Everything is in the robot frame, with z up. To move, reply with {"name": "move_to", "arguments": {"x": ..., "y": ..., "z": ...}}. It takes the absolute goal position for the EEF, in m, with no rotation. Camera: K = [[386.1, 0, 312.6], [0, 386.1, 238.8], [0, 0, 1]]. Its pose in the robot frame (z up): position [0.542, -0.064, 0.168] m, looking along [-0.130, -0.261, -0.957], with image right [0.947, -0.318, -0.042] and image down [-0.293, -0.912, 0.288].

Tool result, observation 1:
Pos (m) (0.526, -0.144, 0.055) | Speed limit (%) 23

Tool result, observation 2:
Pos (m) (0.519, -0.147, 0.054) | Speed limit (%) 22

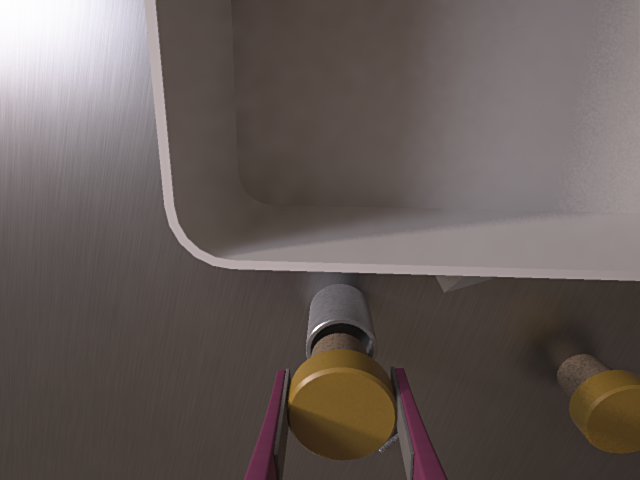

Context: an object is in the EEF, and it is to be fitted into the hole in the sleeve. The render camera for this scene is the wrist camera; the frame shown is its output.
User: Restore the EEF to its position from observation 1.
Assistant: {"name": "move_to", "arguments": {"x": 0.526, "y": -0.144, "z": 0.055}}
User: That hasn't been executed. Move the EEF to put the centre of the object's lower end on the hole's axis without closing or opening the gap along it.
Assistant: {"name": "move_to", "arguments": {"x": 0.520, "y": -0.147, "z": 0.054}}
